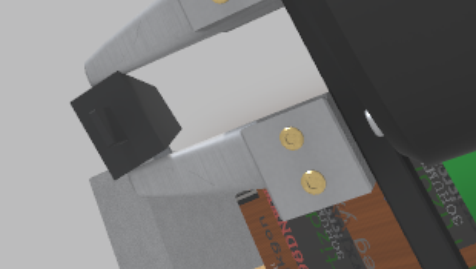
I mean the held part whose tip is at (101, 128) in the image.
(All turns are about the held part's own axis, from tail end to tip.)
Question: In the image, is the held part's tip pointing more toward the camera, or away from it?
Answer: toward
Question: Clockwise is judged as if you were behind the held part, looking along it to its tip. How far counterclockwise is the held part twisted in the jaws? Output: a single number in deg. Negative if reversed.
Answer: -9
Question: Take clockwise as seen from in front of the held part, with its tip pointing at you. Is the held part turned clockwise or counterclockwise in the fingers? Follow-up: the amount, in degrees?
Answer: 9° counterclockwise
